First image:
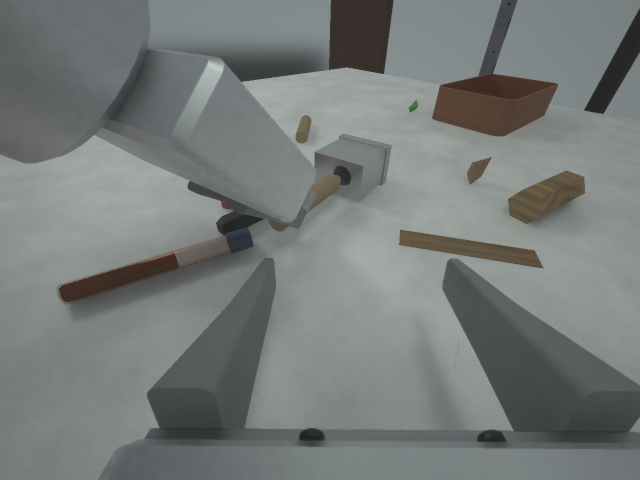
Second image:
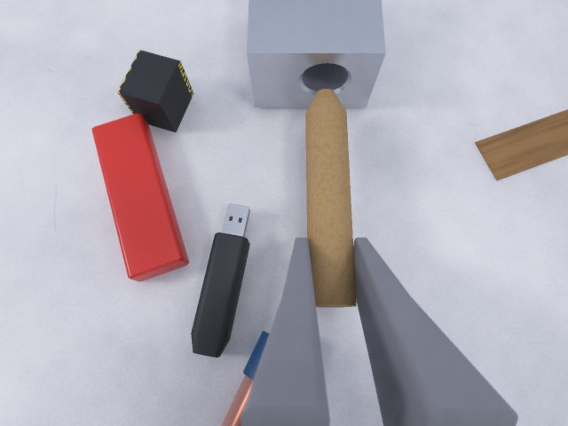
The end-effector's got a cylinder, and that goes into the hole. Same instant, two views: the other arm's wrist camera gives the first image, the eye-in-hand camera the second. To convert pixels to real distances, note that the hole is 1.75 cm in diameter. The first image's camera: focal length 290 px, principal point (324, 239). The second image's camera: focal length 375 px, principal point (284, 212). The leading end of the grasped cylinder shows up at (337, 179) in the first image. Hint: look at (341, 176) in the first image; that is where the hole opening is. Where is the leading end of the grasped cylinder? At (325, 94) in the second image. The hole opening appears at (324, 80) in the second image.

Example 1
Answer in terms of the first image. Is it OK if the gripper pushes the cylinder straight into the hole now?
Yes. It's lined up and straight, so guide it straight in.
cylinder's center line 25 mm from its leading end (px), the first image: (320, 190)
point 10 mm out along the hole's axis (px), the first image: (335, 181)
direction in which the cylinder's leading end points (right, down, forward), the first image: [0.56, -0.50, 0.66]
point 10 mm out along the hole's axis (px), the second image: (325, 103)
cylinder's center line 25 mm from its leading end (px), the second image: (327, 154)
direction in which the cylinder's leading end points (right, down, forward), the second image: [0.00, -0.96, 0.29]
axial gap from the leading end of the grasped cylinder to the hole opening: 6.0 mm
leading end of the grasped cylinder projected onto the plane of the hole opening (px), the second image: (324, 80)
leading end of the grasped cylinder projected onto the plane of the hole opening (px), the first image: (341, 176)
